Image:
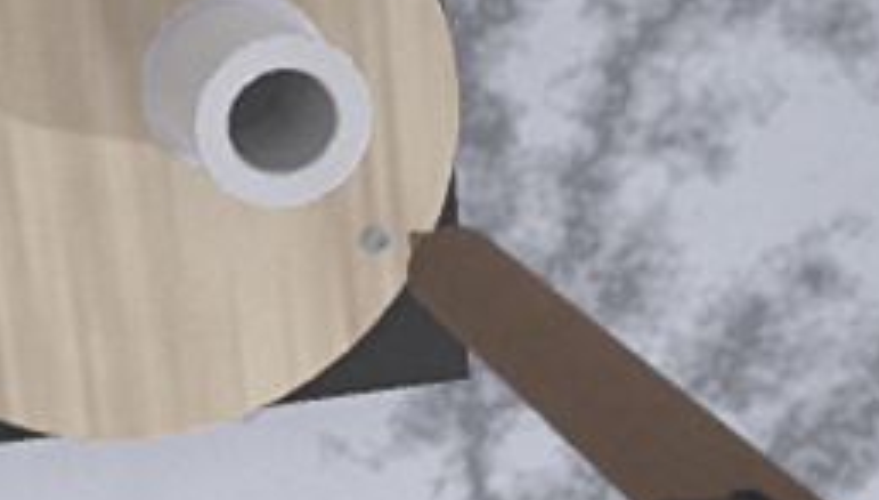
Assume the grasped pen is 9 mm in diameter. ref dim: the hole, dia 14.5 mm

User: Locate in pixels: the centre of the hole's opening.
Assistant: x=282, y=122
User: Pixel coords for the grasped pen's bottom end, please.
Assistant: x=413, y=234
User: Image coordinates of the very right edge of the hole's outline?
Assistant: x=336, y=123
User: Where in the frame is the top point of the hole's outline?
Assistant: x=287, y=69
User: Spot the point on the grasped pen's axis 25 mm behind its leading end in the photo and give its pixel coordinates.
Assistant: x=496, y=306
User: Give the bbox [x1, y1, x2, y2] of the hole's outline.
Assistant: [227, 69, 337, 174]
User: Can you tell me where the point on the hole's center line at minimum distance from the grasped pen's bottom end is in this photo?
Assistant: x=413, y=234
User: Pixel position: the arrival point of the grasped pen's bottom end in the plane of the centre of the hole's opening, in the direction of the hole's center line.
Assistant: x=282, y=122
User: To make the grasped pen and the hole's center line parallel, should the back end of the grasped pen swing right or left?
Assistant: Left
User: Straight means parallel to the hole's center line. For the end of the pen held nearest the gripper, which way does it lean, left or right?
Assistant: right
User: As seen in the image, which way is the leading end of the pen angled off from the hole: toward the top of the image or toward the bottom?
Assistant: top
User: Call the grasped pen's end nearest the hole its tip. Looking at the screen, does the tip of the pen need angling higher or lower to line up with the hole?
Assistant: Lower
